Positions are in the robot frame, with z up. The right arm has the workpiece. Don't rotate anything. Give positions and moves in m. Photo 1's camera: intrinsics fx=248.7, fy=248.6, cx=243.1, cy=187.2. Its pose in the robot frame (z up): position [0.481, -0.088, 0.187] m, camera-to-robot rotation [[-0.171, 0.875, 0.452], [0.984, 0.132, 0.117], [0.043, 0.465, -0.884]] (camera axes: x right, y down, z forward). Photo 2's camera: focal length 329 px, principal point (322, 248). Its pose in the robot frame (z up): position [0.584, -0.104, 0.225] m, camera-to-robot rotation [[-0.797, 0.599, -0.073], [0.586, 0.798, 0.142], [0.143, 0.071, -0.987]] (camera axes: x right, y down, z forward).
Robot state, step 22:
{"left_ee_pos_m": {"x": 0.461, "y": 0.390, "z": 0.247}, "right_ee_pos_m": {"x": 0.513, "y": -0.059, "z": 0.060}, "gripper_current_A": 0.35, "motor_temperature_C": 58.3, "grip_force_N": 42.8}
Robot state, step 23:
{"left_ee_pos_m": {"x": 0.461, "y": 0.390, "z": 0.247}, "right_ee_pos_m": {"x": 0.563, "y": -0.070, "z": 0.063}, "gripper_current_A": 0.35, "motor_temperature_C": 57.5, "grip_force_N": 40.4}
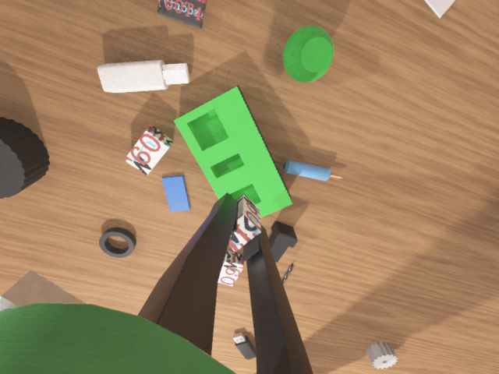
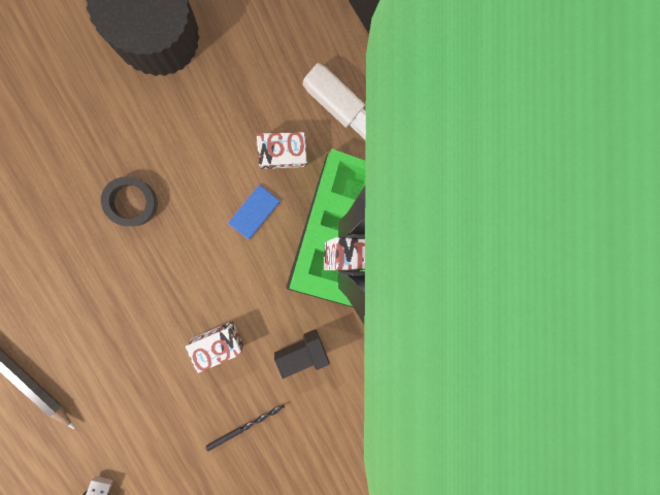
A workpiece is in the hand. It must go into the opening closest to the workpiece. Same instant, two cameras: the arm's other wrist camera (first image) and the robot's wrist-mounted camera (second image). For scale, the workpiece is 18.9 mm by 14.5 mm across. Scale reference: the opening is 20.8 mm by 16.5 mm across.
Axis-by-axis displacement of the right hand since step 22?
{"x": 0.050, "y": -0.011, "z": 0.003}
